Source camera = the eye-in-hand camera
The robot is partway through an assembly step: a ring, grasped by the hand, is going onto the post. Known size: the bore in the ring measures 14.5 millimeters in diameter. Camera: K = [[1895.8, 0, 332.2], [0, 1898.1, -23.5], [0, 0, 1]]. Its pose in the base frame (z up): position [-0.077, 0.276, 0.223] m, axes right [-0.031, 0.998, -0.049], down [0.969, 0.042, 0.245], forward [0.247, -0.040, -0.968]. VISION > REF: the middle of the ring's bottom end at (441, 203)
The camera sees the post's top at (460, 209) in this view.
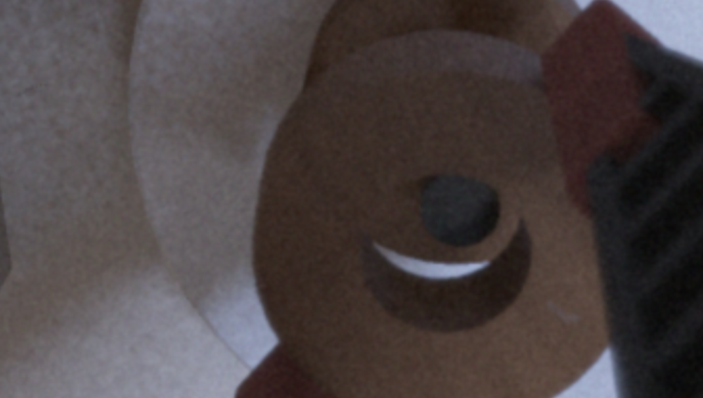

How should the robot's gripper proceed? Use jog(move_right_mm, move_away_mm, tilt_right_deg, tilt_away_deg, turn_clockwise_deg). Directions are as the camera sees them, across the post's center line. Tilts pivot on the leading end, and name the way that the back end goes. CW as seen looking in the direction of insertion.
jog(1.7, 1.5, -2, -2, 0)

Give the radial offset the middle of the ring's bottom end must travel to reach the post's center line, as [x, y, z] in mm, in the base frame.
[1.4, 1.8, 0.0]

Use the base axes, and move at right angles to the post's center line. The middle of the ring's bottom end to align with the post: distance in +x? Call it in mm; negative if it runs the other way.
1.4

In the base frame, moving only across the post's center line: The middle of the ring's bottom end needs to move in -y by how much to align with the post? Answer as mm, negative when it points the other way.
-1.8

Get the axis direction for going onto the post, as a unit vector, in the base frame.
[0.00, 0.00, -1.00]
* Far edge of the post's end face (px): (461, 247)
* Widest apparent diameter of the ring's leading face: 364 px
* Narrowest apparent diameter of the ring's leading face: 337 px
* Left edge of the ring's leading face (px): (259, 210)
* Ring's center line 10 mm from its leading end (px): (445, 249)
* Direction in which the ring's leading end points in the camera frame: [0.02, -0.27, 0.96]
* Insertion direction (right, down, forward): [0.05, -0.25, 0.97]
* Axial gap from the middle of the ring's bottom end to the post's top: 2.2 mm
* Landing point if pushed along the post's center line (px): (441, 194)
